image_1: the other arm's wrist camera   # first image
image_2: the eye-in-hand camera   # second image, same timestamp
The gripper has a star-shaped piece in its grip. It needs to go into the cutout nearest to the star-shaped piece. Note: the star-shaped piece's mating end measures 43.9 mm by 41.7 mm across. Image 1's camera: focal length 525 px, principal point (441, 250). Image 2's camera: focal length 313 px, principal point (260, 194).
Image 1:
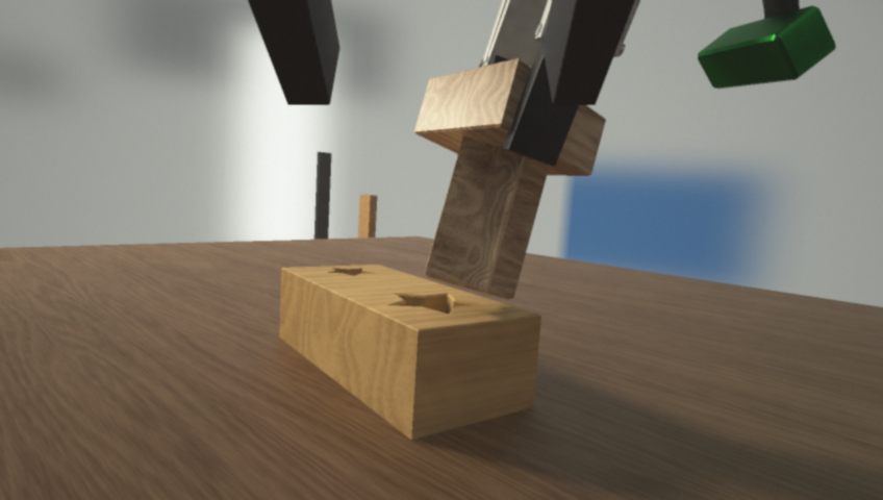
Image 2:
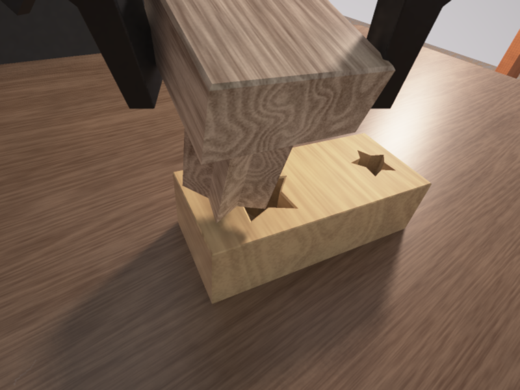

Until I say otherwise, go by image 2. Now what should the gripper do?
Swing the star-shaped piece's back end 7 deg left and 13 deg away from the camera, pivoting on its tip. Shift the star-shaped piece 17 mm right and 11 mm away from the camera. Then guide it straight in.
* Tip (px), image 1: (463, 287)
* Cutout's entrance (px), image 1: (432, 301)
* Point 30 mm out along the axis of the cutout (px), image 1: (436, 239)
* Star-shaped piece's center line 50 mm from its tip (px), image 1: (493, 180)
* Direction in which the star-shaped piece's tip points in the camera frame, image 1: [-0.27, 0.96, -0.05]
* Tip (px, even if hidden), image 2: (227, 188)
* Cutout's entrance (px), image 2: (258, 192)
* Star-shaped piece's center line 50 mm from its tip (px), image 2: (244, 116)
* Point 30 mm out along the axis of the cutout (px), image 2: (263, 148)
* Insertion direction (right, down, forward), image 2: [-0.10, 0.74, 0.66]
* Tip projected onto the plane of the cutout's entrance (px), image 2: (226, 202)
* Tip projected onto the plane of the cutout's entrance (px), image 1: (462, 310)
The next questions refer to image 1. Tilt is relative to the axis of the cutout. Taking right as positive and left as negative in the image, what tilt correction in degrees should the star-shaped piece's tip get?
12°
